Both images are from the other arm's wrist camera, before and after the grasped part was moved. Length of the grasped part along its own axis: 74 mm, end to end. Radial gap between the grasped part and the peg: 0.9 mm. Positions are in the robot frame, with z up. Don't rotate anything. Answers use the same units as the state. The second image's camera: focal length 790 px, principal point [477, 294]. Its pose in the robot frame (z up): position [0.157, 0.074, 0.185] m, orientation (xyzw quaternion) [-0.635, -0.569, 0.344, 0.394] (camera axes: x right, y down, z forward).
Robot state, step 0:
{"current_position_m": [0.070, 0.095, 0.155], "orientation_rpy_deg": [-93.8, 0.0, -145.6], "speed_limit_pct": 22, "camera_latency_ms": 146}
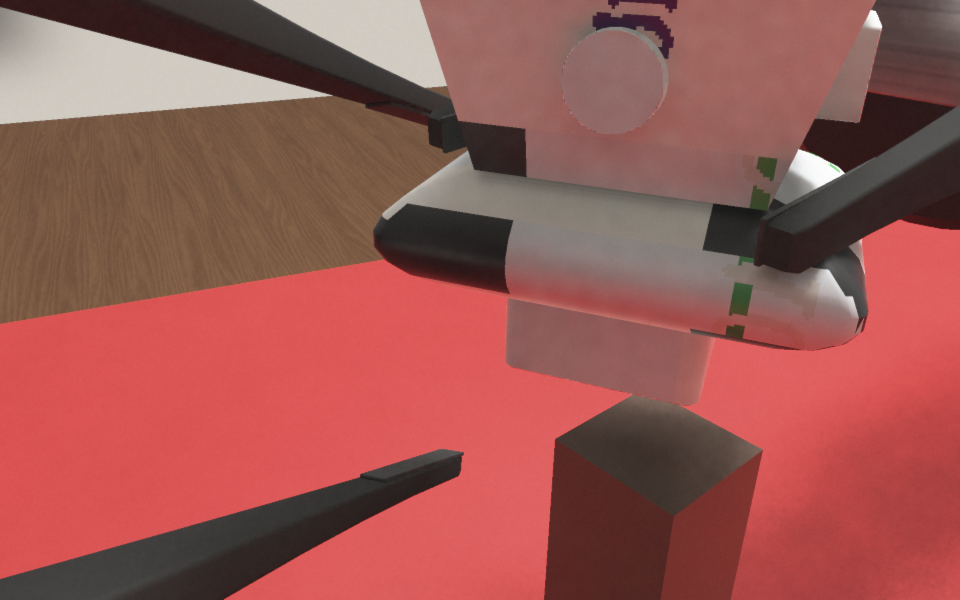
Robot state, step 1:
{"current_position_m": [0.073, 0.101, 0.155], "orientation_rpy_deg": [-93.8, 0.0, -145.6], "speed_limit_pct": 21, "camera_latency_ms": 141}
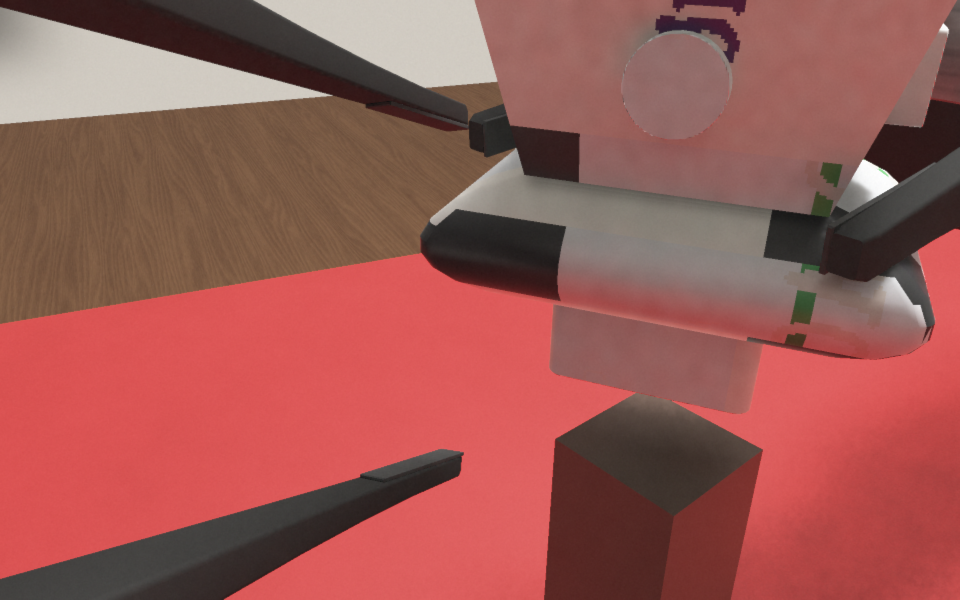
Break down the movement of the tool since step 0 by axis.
[0.003, 0.006, 0.000]
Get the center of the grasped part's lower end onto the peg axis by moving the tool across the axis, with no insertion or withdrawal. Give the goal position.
[0.074, 0.102, 0.155]
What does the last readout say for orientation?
[-93.8, 0.0, -145.6]
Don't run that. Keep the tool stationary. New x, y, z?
[0.073, 0.101, 0.155]
